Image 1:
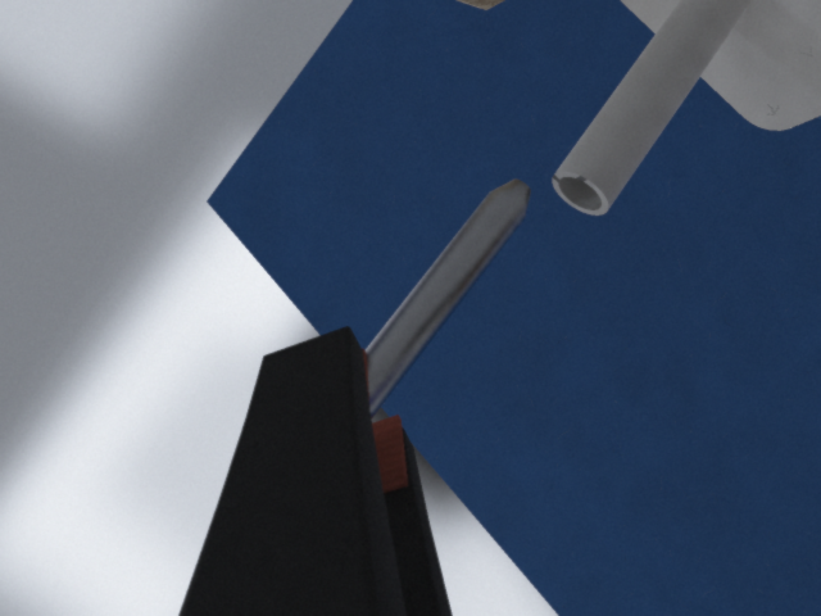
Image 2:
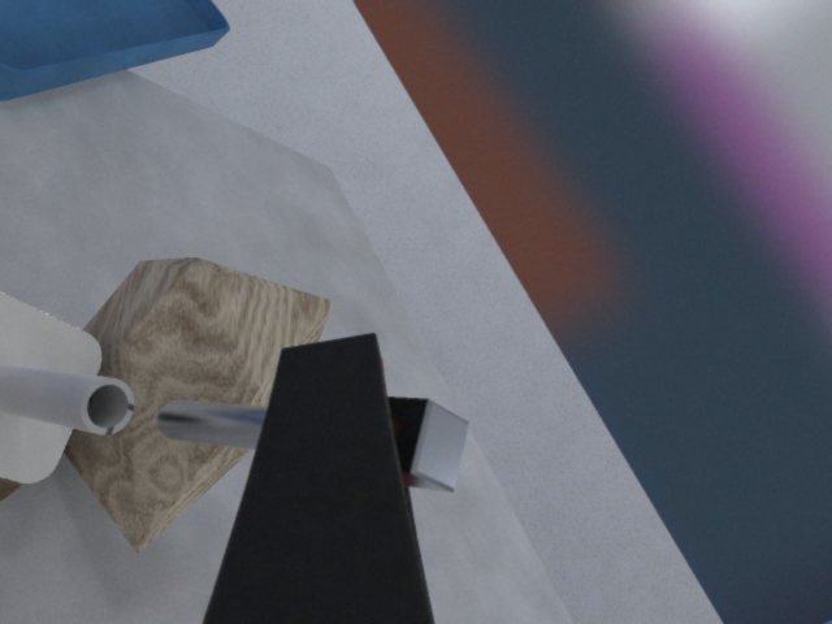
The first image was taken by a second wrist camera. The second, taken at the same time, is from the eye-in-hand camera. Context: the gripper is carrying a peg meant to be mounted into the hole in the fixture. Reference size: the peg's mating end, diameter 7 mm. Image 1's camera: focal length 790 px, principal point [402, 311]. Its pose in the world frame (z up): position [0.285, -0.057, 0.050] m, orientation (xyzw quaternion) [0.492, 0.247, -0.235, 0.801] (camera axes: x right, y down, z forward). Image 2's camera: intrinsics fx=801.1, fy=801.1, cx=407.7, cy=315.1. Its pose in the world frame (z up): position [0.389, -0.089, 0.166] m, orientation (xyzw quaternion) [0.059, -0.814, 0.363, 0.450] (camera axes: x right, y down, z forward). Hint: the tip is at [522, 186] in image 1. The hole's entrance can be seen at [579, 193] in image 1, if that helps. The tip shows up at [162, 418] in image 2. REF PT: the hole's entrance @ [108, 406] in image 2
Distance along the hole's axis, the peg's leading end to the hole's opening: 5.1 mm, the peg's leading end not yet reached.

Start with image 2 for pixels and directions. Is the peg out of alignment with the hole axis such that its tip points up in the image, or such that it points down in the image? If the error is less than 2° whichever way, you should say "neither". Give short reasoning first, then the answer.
Tip at [162, 418]
50 mm back along its center line: [369, 439]
If it were straight, that would be at [360, 454]
The difference has a component of 16.4 px up in the image
At about 7.21 px/mm, that's 16.4 / 7.21 = 2.3 mm
Its tail end leans asin(2.3 / 50) = 3° that way, so its tip points down in the image
=> down
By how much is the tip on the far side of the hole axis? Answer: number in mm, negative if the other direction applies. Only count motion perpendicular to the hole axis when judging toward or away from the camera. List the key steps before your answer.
Image 2: tip at [162, 418], hole at [108, 406]
Image 1: tip at [522, 186], hole at [579, 193]
Let g be the gap along the axis, d the offset away from image 2's camera, and s the offset downward in image 2
s ≈ 0.4 mm
In image 2 it looks 9.5 mm out along the axis: 0.49 g + 0.87 d = 9.5
In image 1 it looks 4.0 mm out along the axis: 0.89 g - 0.04 d - 0.46 s = 4.0
Solving: g = 5.1 mm, d = 8.1 mm
=> 8.1
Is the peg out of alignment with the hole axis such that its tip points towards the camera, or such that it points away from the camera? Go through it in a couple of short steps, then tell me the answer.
Tip at [162, 418]
50 mm back along its center line: [369, 439]
If it were straight, that would be at [360, 454]
The difference has a component of 6.5 px away from the camera
At about 4.85 px/mm, that's 6.5 / 4.85 = 1.3 mm
Its tail end leans asin(1.3 / 50) = 1° that way, so its tip points towards the camera
=> towards
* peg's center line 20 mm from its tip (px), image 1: [445, 284]
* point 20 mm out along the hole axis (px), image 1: [510, 291]
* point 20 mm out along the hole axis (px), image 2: [171, 417]
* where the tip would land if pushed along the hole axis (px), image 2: [147, 415]
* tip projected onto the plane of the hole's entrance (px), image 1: [539, 162]
